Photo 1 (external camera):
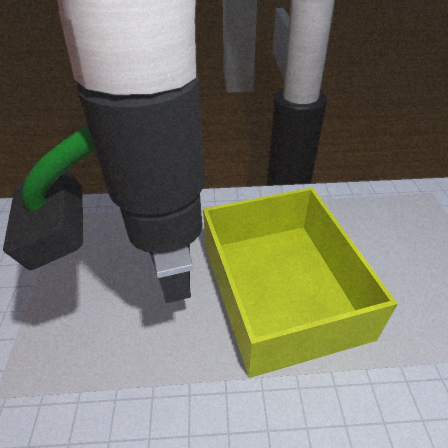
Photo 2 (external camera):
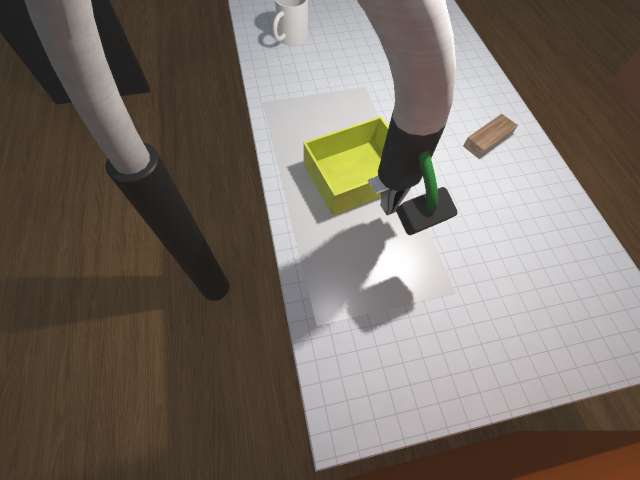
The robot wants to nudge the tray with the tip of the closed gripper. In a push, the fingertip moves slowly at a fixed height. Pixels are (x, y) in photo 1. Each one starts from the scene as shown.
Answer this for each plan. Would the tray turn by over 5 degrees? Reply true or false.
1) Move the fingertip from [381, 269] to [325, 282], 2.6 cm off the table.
true
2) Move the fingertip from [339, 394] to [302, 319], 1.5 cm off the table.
false
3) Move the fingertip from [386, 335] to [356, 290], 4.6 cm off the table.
true
